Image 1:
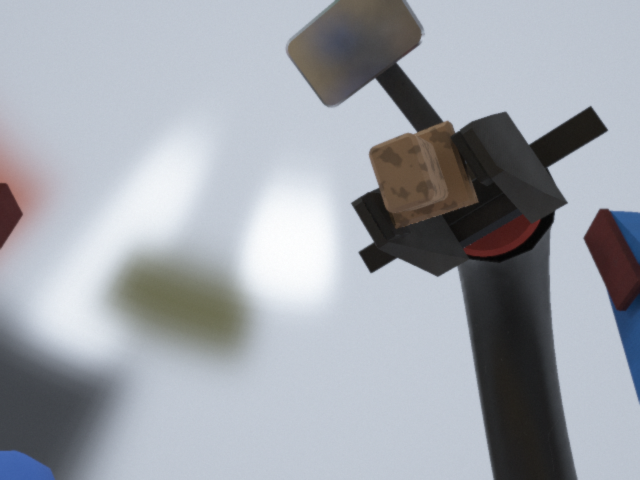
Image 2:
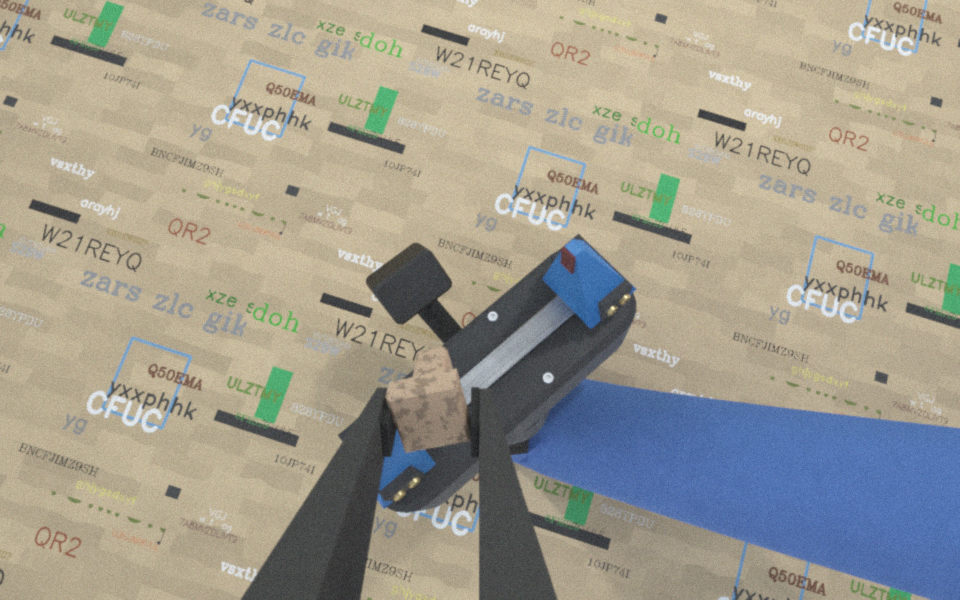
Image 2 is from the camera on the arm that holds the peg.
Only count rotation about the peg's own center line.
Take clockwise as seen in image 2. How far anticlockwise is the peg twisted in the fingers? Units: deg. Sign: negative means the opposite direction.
+14
